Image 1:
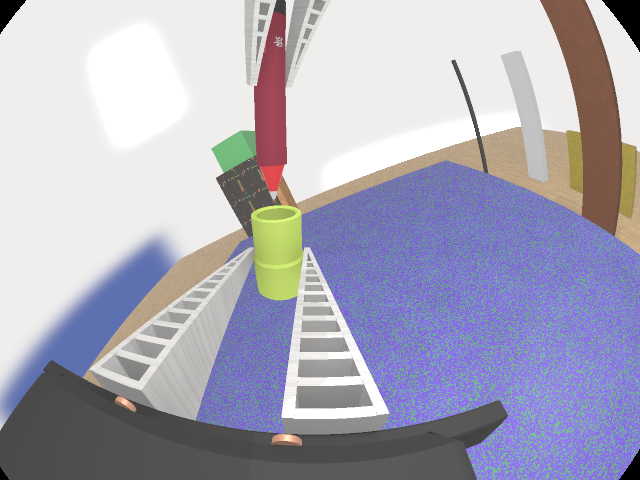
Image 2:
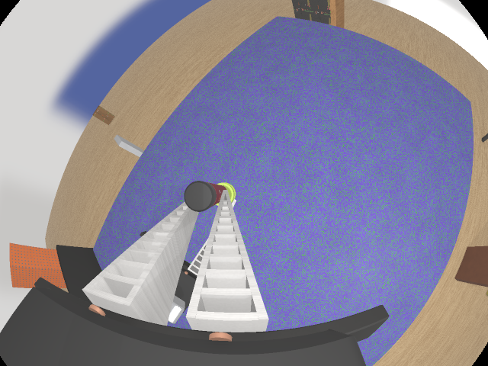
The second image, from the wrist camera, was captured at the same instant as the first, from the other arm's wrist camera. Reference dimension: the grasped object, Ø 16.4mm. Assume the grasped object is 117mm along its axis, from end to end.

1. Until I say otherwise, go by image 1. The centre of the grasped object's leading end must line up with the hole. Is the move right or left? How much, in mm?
right, 0.6 mm

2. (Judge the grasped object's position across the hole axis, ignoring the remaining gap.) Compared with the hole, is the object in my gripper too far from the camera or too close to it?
It's too far from the camera.

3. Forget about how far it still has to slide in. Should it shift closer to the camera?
Yes
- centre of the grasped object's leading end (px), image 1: [274, 198]
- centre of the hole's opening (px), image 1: [275, 212]
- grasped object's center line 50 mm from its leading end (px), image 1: [270, 109]
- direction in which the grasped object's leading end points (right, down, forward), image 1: [0.00, 0.88, 0.47]
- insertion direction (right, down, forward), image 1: [0.00, 0.88, 0.47]
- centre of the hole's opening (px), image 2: [221, 194]
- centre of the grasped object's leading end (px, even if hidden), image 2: [221, 192]
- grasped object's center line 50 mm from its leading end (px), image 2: [215, 193]
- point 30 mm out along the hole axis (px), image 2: [219, 195]
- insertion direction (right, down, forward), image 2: [0.00, -0.01, 1.00]
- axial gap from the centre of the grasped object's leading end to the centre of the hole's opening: 7.4 mm
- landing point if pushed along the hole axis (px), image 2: [222, 192]
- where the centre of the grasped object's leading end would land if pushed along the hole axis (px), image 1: [274, 211]

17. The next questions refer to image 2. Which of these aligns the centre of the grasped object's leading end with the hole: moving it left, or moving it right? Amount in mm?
left, 0.5 mm
